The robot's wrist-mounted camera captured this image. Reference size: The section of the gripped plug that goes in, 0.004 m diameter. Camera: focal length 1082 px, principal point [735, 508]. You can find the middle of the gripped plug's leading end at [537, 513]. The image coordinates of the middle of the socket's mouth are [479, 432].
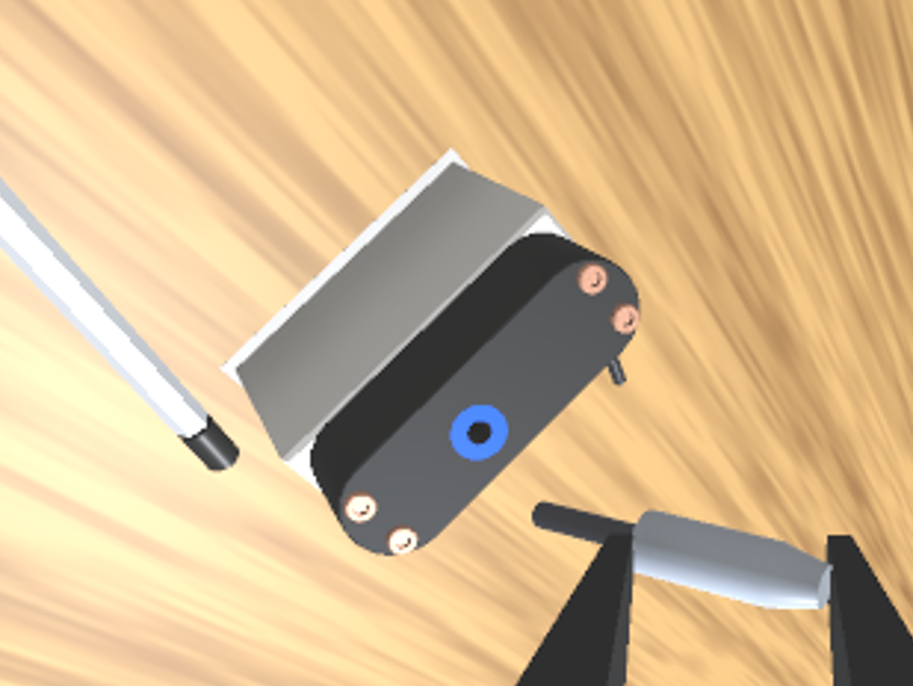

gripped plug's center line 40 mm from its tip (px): [791, 578]
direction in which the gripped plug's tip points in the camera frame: [-0.90, -0.21, 0.38]
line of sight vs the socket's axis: 27.1°
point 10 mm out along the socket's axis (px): [499, 453]
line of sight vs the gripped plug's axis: 57.8°
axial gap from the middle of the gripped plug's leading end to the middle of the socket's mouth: 34.5 mm
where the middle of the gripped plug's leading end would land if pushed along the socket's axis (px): [463, 433]
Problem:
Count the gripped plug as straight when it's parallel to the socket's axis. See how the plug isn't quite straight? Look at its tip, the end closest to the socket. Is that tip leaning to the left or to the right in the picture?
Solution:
Left
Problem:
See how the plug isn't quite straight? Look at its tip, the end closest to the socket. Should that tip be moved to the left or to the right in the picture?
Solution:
Right
